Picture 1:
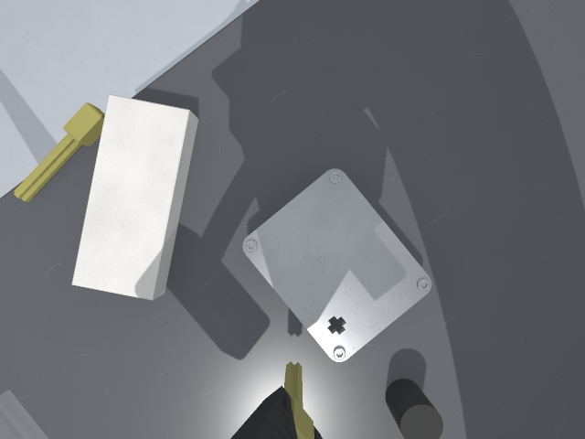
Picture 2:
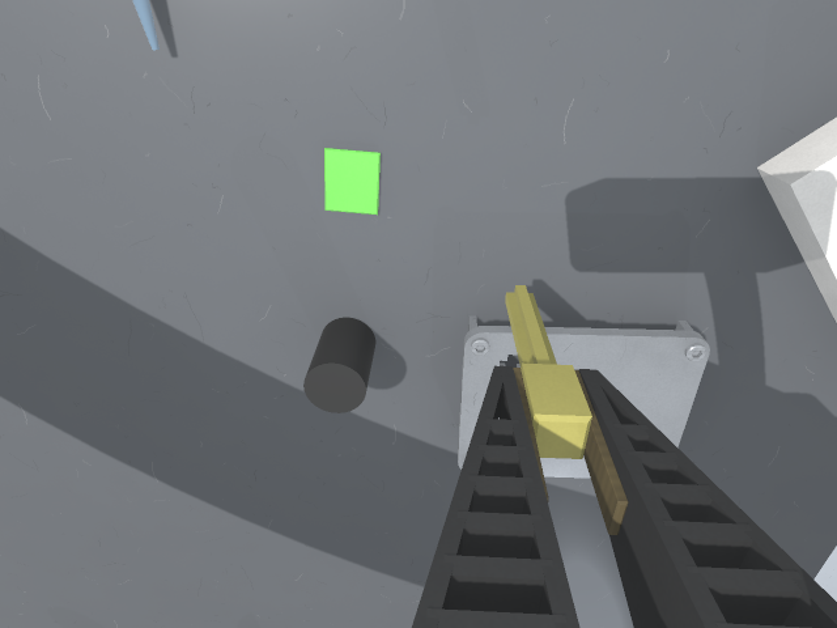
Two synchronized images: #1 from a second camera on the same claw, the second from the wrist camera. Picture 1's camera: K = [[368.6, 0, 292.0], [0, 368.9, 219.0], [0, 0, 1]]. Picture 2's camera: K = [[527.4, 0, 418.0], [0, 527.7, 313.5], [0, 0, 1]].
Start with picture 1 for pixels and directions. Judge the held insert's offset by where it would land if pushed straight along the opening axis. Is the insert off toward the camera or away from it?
away
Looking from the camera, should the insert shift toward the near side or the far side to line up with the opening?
Near side
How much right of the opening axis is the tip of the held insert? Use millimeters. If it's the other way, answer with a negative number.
-27
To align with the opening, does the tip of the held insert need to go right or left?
right
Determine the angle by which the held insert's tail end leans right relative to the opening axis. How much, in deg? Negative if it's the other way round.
-1.0
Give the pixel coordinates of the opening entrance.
[336, 325]
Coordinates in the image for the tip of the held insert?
[293, 369]
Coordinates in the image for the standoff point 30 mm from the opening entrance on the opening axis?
[344, 343]
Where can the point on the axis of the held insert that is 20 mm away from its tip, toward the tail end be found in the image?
[293, 387]
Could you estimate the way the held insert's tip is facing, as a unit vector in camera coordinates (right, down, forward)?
[0.02, -0.01, 1.00]
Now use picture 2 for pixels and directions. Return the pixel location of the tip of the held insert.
[518, 297]
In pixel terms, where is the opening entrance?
[512, 366]
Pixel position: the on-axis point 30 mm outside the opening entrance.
[523, 421]
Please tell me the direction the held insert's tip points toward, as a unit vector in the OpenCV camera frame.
[0.04, -0.48, 0.87]
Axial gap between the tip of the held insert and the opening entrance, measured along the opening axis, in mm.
6 mm
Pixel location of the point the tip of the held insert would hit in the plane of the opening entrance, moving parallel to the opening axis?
[516, 288]
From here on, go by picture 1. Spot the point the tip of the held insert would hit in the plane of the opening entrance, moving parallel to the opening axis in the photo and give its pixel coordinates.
[293, 364]
